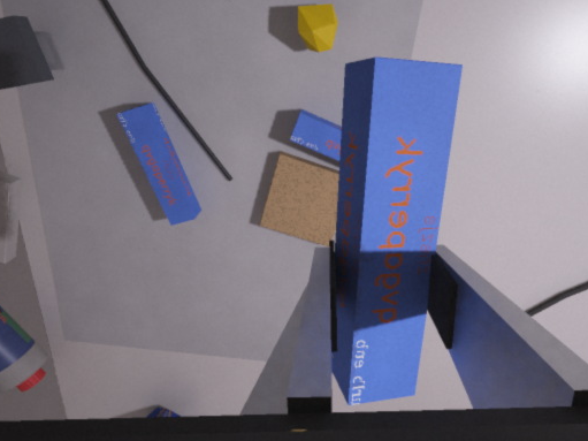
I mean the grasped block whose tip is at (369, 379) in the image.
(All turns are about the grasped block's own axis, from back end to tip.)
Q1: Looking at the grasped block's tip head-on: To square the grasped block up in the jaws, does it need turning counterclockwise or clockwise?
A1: Counterclockwise

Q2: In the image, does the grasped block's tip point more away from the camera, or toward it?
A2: Away
